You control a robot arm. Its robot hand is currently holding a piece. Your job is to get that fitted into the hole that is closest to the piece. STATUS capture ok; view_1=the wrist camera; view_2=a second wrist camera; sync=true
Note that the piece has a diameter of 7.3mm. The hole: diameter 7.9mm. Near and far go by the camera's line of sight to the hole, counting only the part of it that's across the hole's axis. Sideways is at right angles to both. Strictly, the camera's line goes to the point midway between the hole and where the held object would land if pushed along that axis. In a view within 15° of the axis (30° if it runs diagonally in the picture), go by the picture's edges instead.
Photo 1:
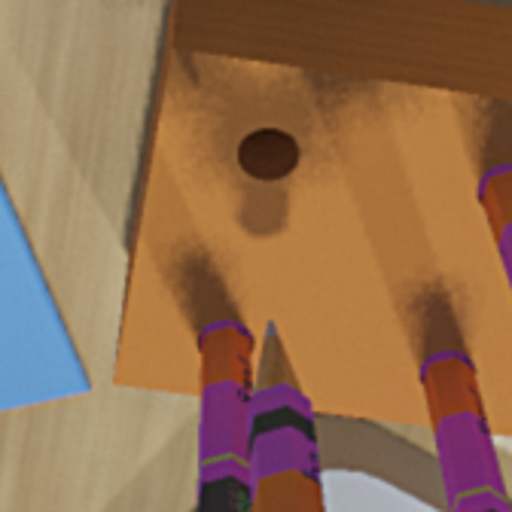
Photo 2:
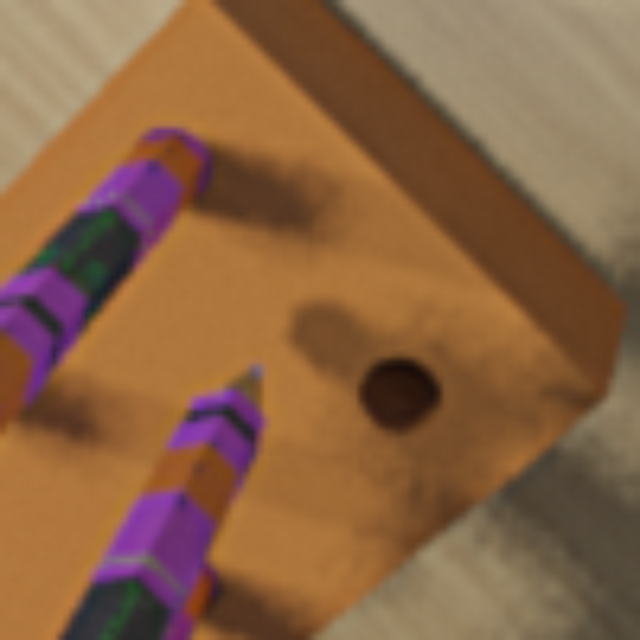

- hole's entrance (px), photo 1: (268, 154)
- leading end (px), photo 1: (270, 322)
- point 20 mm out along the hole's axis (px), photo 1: (275, 262)
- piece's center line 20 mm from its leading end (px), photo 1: (283, 461)
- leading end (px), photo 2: (257, 368)
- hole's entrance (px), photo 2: (400, 395)
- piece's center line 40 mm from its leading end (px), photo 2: (150, 568)
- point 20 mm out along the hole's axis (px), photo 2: (366, 475)
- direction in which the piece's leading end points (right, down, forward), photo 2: [0.32, -0.41, 0.86]
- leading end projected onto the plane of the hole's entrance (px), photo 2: (289, 315)
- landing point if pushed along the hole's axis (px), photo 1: (266, 239)

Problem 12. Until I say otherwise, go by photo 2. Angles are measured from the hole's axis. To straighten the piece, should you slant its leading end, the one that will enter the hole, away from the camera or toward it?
away

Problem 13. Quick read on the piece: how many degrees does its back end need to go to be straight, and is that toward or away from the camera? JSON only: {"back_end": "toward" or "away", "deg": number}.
{"back_end": "toward", "deg": 2}

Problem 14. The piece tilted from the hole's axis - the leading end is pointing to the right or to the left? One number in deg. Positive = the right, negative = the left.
-1

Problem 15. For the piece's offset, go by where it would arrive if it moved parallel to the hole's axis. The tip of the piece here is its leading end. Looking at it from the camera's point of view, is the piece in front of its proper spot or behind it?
front

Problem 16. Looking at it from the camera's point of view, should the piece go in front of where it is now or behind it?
behind

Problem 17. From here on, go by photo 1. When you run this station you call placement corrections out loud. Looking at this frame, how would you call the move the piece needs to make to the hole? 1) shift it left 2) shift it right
2

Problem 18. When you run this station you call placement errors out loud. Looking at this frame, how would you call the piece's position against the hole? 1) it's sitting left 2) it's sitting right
1

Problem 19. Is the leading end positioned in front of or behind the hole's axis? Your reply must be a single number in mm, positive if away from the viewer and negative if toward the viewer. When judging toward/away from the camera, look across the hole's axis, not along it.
13.0

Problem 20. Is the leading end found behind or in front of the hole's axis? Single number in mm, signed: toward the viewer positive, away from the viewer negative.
-13.0

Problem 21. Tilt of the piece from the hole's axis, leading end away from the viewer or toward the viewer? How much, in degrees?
away, 1 degree

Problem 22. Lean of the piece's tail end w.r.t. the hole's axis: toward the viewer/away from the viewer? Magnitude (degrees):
toward, 1 degree

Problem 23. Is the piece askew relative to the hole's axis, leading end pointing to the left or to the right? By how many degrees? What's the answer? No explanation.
left, 2 degrees
